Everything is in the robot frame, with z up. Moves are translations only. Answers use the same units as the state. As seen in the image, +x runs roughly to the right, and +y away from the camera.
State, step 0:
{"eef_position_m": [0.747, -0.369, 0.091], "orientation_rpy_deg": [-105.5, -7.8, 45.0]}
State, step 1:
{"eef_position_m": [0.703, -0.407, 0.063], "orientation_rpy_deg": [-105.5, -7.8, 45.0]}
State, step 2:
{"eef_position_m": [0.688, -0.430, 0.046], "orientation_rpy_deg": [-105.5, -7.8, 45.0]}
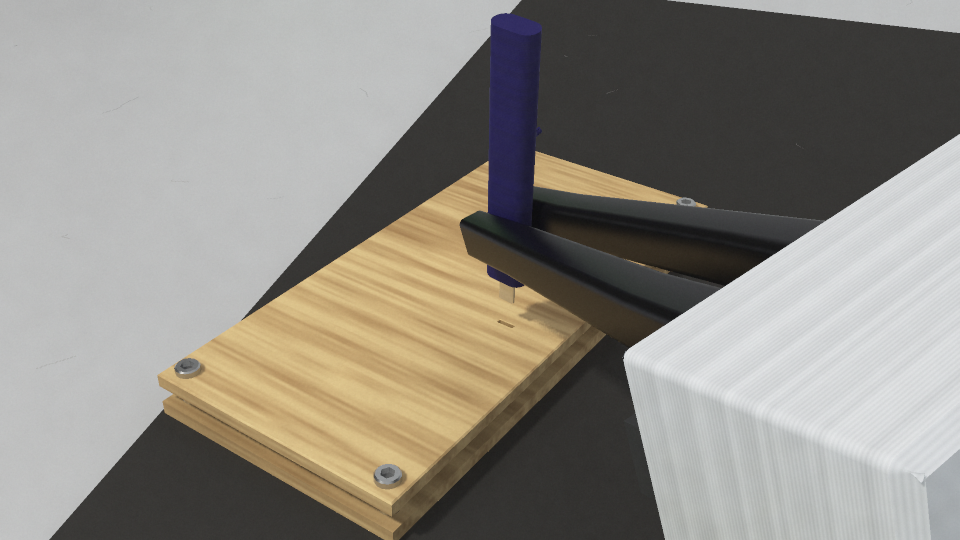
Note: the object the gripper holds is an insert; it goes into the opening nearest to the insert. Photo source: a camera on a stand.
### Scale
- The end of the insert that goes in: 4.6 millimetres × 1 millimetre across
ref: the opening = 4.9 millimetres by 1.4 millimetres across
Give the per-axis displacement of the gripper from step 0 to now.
[-0.059, -0.061, -0.045]

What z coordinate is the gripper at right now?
0.046 m
